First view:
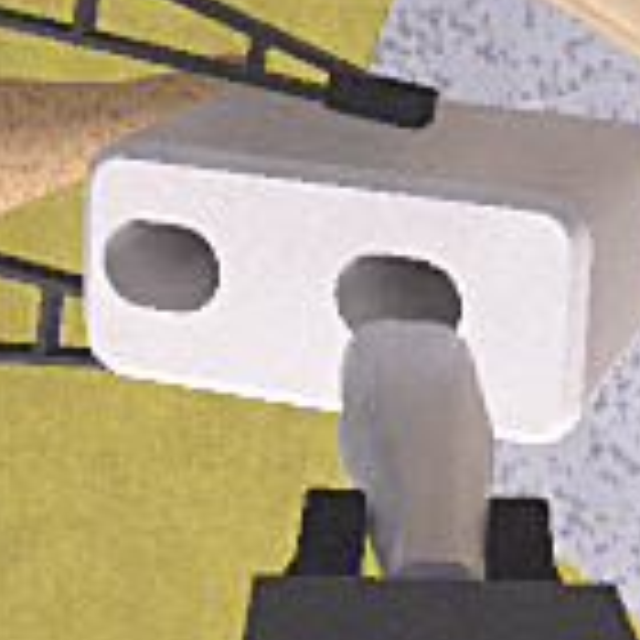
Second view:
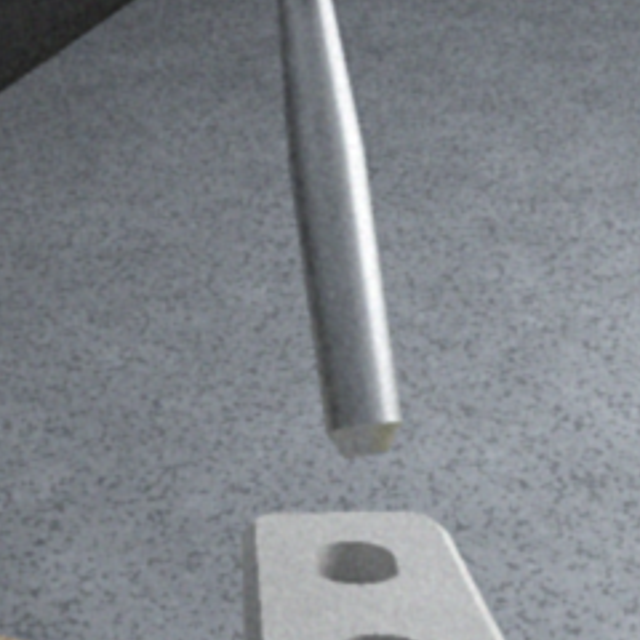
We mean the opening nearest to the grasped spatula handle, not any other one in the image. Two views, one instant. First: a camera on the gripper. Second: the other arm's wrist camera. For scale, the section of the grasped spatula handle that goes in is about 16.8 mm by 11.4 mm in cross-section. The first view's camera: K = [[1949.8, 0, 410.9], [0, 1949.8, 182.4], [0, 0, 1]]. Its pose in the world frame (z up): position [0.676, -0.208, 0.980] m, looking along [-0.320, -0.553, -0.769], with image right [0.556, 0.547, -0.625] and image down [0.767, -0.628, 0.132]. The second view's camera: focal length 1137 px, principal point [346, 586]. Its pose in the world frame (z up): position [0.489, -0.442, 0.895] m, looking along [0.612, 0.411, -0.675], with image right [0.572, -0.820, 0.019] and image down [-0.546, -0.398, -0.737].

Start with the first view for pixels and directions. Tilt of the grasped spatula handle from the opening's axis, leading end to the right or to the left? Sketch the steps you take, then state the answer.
Leading end at [406, 358]
50 mm back along its center line: [418, 459]
If it were straight, that would be at [251, 503]
The difference has a component of 157.1 px to the right
At about 8.95 px/mm, that's 157.1 / 8.95 = 17.6 mm
Its back end leans asin(17.6 / 50) = 21° that way, so its leading end points to the left
=> Left
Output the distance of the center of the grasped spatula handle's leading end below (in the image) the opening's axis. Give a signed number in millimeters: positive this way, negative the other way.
2.5
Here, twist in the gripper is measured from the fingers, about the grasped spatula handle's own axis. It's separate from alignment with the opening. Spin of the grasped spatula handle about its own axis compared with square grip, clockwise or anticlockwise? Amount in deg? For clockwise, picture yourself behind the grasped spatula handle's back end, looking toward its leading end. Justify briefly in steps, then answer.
Across its leading end, its midline runs from [367, 357] to [445, 359]
Square in the fingers, that would run from [367, 357] to [445, 359]
So it's rolled about 0°
=> 0°
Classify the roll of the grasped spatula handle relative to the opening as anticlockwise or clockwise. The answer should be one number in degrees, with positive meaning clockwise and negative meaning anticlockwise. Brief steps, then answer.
Across its leading end, its midline runs from [367, 357] to [445, 359]
Matched to the opening, that would run from [368, 356] to [445, 360]
So it's rolled about 2° anticlockwise
=> -2
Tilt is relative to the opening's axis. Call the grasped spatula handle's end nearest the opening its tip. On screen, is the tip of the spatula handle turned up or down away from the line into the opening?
down
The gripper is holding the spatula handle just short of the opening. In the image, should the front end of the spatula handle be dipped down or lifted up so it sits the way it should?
up
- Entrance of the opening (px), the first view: [397, 301]
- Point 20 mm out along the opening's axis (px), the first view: [345, 345]
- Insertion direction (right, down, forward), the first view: [0.33, -0.22, 0.92]
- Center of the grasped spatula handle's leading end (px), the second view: [367, 454]
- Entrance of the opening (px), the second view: [355, 561]
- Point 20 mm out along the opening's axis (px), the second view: [358, 438]
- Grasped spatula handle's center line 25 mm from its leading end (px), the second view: [344, 295]
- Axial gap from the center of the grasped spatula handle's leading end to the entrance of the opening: 15.5 mm
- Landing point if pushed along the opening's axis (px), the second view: [363, 546]
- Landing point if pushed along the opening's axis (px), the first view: [444, 323]
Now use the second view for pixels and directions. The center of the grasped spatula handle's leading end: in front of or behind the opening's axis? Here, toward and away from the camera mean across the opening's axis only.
Behind
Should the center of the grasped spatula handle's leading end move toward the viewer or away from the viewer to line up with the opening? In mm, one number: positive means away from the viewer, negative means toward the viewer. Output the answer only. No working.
-7.1
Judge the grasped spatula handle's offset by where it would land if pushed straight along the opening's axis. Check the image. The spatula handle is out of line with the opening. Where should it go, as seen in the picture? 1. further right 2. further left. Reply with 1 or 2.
2
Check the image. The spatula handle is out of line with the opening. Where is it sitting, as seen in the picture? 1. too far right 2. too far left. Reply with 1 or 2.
1
